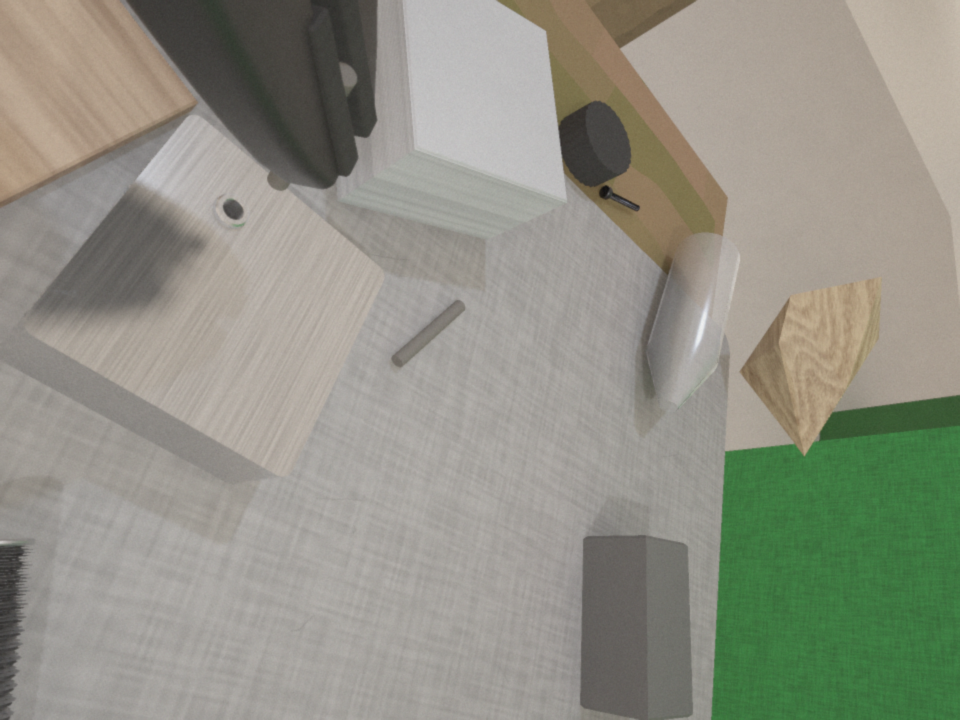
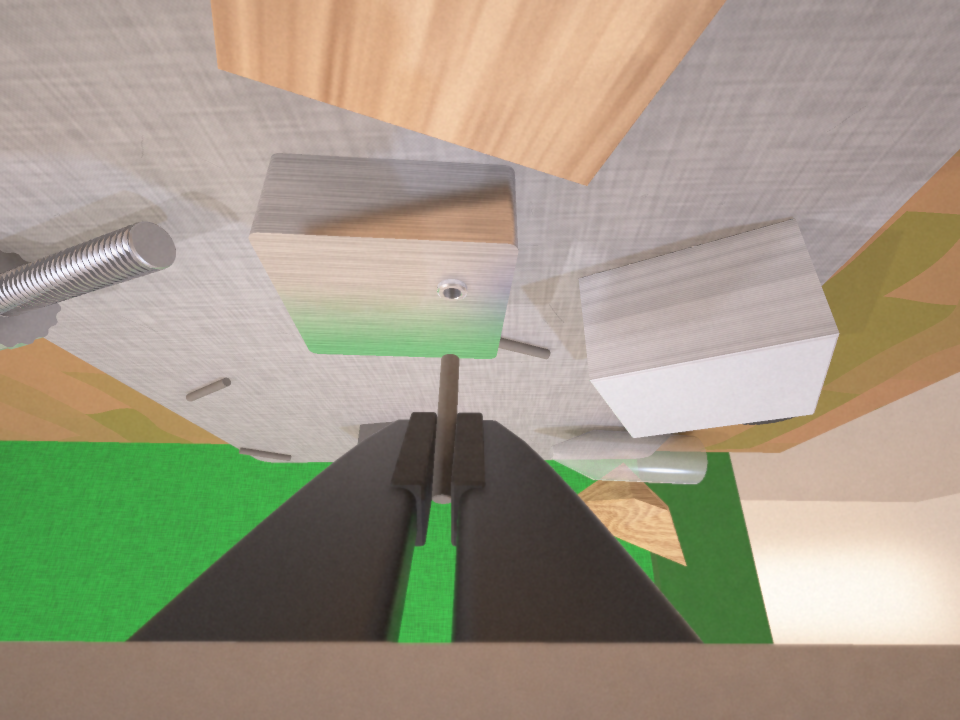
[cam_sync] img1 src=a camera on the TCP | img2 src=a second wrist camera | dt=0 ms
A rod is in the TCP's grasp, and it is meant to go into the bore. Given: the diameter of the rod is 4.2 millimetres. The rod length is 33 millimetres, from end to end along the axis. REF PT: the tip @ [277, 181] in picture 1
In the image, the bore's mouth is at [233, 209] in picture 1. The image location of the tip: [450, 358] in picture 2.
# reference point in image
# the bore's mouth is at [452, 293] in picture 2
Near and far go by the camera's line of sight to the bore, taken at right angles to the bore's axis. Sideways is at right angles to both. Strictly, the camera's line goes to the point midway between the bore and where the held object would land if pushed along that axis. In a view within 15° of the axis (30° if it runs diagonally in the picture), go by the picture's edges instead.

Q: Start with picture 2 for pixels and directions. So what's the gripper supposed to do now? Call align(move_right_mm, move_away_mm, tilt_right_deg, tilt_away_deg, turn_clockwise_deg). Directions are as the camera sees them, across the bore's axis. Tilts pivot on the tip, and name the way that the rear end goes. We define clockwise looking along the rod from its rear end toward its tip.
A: align(-0.1, -1.1, 1, 11, 0)

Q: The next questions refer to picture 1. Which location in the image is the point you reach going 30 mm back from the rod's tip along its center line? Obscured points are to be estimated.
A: [337, 85]

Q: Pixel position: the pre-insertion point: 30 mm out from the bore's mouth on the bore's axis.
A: [307, 149]

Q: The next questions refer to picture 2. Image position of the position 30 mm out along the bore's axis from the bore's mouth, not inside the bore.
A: [448, 410]

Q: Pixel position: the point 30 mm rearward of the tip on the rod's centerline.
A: [443, 484]

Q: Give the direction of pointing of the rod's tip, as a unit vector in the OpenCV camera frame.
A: [0.00, -0.79, 0.61]

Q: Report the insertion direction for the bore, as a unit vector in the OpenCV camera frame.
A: [0.00, -0.89, 0.45]

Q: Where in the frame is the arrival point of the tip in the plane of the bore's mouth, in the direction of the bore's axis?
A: [452, 296]

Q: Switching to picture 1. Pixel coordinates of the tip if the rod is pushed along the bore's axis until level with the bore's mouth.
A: [238, 212]
